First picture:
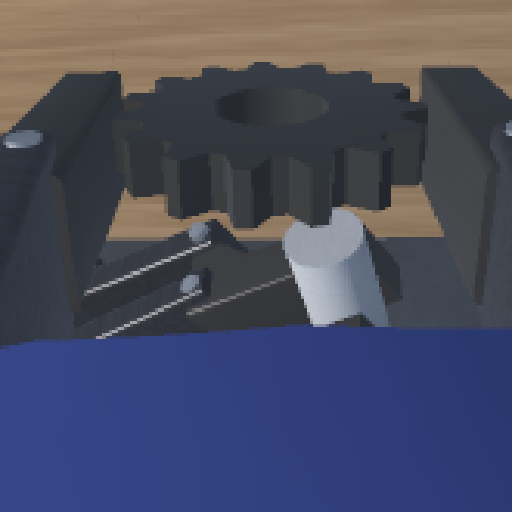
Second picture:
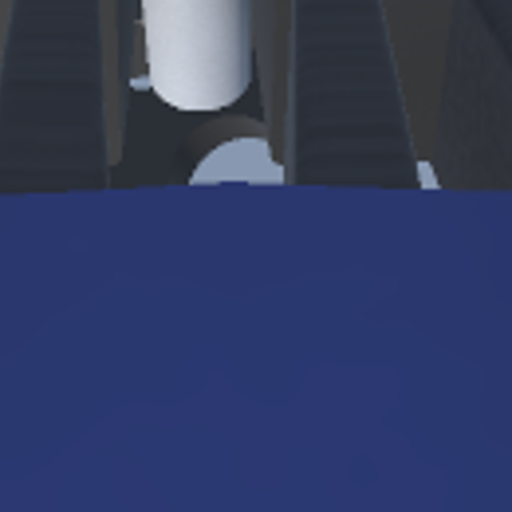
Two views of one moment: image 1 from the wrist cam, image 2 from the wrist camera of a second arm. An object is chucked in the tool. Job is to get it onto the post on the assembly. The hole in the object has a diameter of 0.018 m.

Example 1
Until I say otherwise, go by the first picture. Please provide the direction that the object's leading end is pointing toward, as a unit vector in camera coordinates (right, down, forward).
[0.02, 0.94, 0.35]
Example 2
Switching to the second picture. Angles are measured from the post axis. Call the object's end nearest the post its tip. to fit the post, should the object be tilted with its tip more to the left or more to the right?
right
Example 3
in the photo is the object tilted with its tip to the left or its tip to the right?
left
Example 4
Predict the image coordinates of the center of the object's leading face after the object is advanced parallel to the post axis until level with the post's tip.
(223, 97)
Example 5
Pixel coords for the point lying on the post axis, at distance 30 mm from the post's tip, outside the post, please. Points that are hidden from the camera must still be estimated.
(207, 196)
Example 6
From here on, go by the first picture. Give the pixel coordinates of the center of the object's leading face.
(271, 156)
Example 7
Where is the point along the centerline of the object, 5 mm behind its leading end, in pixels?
(270, 127)
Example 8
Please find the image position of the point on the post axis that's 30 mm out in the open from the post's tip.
(277, 97)
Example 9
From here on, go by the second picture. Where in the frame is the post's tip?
(200, 72)
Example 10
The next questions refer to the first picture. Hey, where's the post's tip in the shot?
(323, 236)
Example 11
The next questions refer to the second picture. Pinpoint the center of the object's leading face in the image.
(225, 171)
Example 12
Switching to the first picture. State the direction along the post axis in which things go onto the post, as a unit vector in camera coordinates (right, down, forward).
[0.27, 0.77, 0.57]
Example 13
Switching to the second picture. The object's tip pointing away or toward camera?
toward
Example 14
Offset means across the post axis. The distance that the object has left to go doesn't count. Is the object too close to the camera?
Yes.
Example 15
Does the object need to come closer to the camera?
No.
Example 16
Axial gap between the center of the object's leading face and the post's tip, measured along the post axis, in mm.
16.7 mm
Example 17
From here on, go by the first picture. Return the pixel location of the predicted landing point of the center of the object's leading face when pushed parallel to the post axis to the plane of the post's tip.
(296, 228)
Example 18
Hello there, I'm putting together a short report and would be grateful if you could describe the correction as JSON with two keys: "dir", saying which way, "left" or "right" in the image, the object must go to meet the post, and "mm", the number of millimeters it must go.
{"dir": "right", "mm": 3.9}
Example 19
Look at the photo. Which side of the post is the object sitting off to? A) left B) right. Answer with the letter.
A
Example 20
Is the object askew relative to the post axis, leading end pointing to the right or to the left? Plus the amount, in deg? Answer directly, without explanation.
left, 17 degrees
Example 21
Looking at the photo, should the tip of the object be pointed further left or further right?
It should be pointed further right.
